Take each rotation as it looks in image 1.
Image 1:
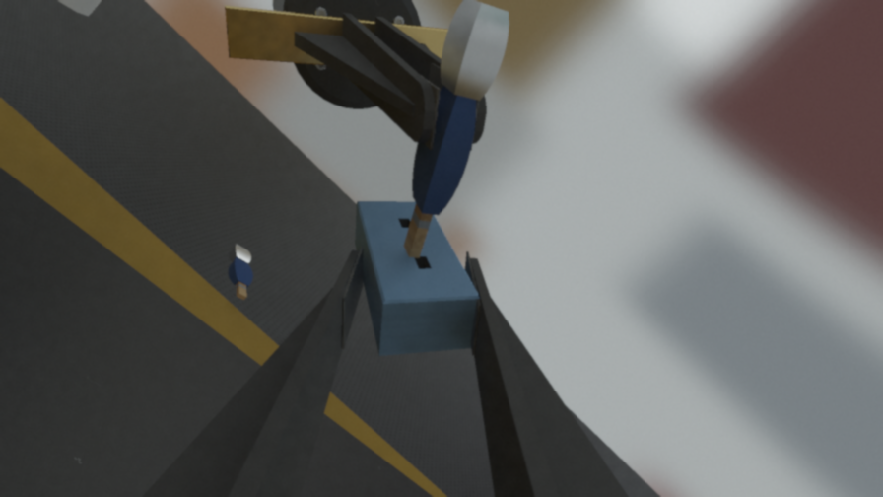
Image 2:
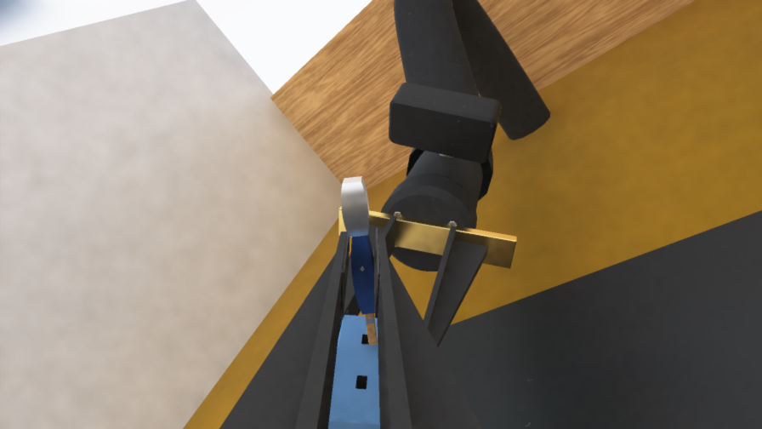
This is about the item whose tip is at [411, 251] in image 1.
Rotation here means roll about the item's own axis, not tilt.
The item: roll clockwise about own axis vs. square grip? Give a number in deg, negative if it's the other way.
0
